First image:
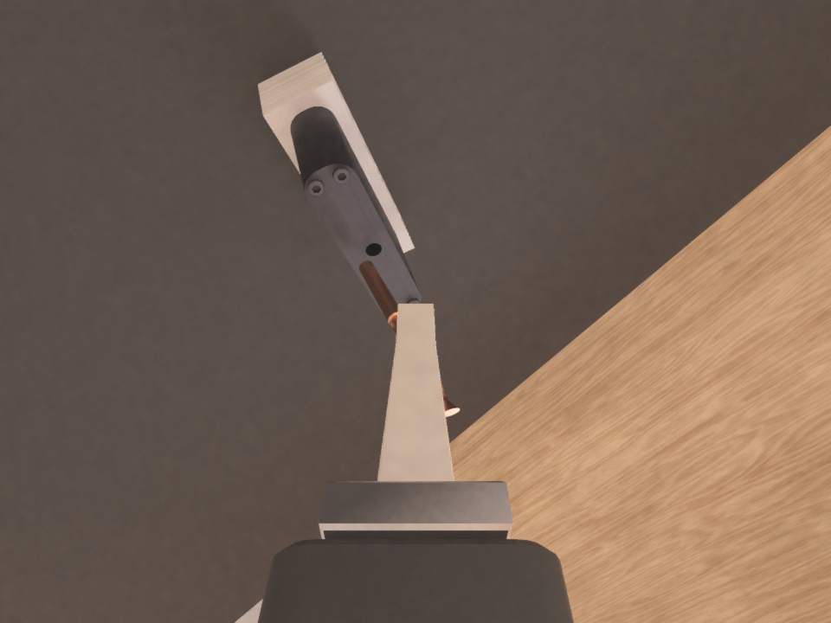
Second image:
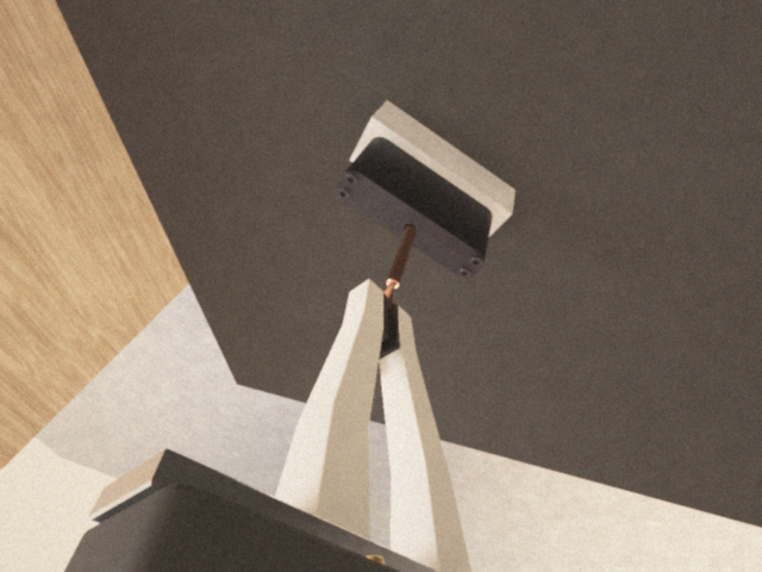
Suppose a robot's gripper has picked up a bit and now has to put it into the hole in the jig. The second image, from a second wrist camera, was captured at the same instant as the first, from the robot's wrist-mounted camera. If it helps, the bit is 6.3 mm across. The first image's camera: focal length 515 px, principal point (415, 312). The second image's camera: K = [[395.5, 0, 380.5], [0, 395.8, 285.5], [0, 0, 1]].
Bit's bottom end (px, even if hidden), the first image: (365, 266)
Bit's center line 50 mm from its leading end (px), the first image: (408, 340)
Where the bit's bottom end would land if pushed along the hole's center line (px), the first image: (362, 255)

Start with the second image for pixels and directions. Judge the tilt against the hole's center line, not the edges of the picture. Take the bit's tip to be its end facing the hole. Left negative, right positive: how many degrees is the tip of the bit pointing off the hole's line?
-3.9°

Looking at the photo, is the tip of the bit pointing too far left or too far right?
It's pointing too far left.
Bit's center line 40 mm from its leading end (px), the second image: (391, 287)
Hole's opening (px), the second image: (410, 229)
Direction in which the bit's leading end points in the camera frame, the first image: [-0.37, -0.58, 0.73]
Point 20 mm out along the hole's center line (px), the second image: (400, 250)
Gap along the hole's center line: 7 mm

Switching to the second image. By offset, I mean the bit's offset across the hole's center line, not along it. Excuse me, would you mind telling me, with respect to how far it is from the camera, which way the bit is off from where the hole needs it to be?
Too near the camera
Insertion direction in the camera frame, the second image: [0.30, -0.64, 0.71]
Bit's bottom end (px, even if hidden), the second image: (411, 229)

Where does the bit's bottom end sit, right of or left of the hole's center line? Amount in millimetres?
Right, 1 mm

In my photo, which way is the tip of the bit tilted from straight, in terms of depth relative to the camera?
Toward the camera

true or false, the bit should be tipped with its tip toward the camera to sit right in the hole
false
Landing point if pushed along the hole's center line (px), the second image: (414, 222)
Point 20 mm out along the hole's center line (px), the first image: (384, 280)
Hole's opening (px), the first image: (373, 249)

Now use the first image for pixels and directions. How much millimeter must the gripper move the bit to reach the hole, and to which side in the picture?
5 mm to the right
